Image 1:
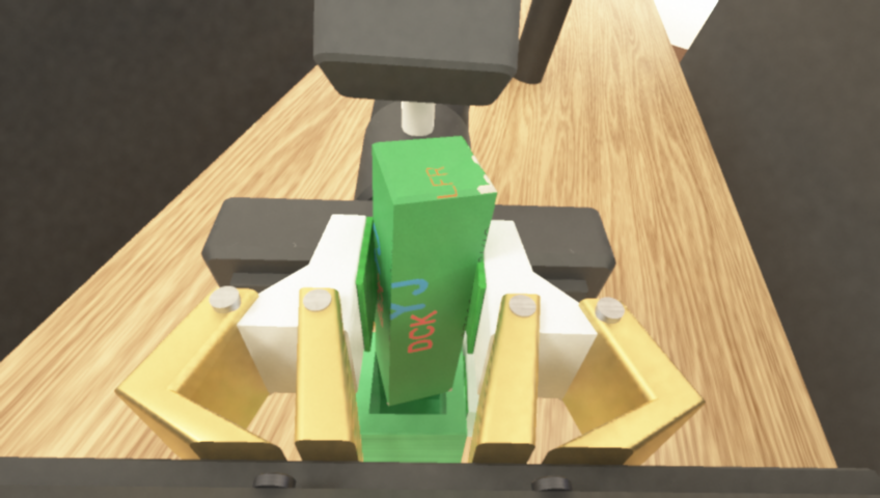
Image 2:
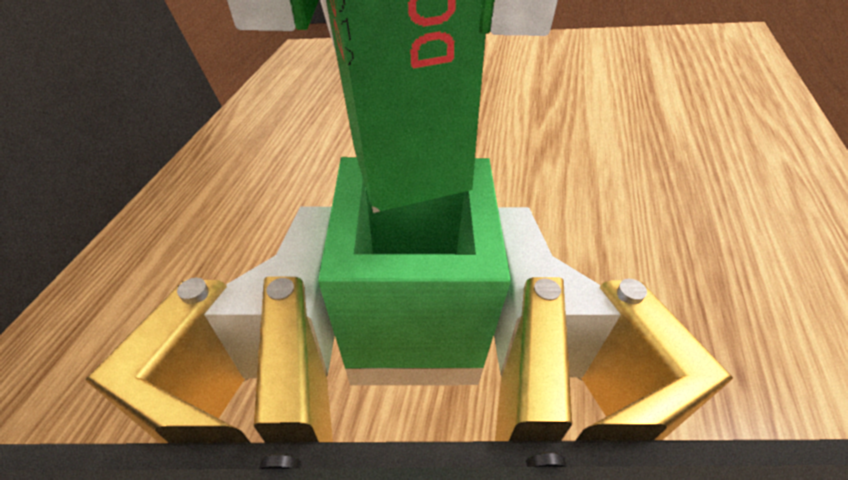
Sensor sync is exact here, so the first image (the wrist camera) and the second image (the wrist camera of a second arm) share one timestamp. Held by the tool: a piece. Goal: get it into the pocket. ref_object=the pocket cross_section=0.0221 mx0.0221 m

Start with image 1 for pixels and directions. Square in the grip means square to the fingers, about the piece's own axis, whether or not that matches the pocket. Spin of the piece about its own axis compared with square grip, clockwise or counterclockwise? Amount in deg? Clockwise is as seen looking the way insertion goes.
Counterclockwise, 17°

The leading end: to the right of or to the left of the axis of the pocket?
Right

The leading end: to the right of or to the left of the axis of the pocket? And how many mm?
Right, 0.9 mm

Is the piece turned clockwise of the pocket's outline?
No.

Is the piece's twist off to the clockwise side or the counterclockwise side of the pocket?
counterclockwise

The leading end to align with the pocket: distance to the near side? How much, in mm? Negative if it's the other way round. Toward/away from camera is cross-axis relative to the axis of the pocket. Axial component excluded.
-2.1

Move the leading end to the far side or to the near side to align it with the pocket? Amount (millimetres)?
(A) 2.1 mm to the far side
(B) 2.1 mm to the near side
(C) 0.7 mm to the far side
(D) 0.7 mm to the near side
A

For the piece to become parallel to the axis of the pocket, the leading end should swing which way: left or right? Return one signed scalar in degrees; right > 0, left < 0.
2
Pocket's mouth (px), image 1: [409, 378]
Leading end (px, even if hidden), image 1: [412, 371]
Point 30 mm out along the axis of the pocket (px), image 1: [409, 319]
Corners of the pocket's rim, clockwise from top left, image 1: [375, 346], [445, 347], [447, 414], [368, 414]
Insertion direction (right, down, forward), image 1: [-0.05, 0.71, 0.71]
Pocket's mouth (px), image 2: [415, 210]
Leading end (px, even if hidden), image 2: [410, 171]
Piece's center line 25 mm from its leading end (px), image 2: [401, 36]
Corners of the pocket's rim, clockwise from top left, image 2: [363, 172], [466, 173], [476, 254], [353, 254]
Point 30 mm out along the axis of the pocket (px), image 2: [415, 64]
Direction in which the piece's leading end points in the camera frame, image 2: [0.02, 0.63, 0.77]
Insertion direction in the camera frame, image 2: [-0.02, 0.64, 0.77]
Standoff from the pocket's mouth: 8.1 mm
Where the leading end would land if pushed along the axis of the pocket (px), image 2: [410, 202]
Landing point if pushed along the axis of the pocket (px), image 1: [412, 385]

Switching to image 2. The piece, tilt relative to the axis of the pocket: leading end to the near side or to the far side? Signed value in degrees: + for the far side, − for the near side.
0
